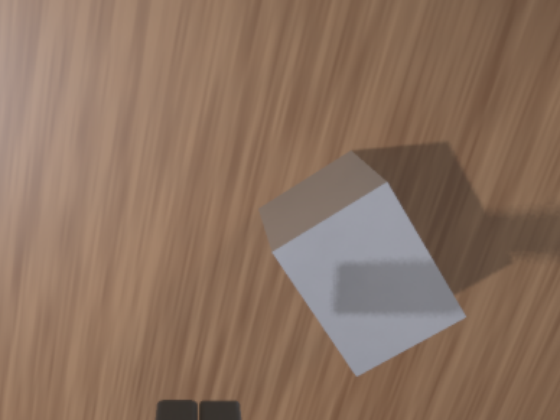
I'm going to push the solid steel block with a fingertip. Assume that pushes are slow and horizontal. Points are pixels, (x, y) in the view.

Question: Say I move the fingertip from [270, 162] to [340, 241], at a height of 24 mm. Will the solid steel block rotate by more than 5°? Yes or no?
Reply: No
